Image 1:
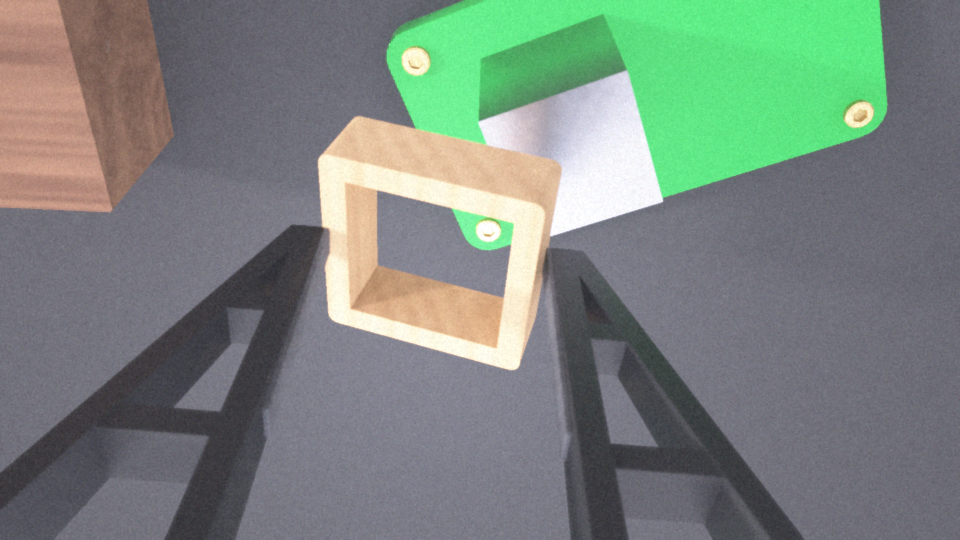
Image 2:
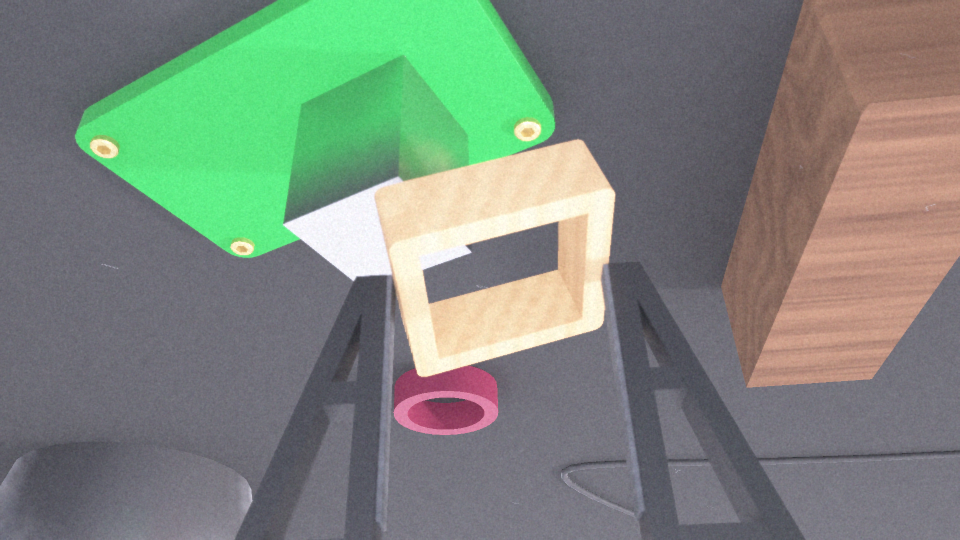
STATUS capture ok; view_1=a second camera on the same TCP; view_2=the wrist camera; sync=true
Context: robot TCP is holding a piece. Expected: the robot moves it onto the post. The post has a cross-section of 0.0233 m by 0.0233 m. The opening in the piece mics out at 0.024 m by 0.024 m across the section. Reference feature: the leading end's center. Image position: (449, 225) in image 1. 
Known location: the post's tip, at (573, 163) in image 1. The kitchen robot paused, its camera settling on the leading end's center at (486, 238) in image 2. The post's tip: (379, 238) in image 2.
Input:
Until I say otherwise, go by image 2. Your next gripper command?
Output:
Tilt the piece's rear end 14.1° left and 8.3° to the far side, pivoting on its leading end. Roll it 26.2° counterclockwise, as seen from its rear end. Shift the piece 18 mm left and 11 mm to the far side. Then guide it straight on.

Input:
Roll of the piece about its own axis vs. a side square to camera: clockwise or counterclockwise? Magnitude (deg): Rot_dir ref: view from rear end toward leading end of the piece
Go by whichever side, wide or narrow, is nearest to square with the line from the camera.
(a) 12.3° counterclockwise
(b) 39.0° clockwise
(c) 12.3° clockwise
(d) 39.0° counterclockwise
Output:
c

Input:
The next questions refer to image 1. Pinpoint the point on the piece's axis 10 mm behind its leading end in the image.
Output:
(428, 264)

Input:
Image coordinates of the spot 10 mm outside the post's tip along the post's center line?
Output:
(579, 193)

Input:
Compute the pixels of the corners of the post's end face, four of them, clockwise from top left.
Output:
(478, 122), (627, 70), (663, 201), (526, 243)

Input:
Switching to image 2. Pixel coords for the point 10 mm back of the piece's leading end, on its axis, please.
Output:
(505, 284)

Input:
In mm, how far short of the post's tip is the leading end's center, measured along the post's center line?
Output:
8 mm

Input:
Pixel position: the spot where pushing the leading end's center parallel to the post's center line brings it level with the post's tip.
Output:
(485, 200)

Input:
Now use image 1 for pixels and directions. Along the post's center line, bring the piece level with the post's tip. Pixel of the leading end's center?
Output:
(451, 200)

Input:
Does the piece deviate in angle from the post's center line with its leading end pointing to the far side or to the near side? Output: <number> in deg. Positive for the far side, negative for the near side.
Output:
-4.2

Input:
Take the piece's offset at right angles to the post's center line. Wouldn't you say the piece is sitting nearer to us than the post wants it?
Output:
No

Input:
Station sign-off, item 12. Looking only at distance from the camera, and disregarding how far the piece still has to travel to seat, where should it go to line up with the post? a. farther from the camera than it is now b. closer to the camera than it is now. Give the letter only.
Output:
b
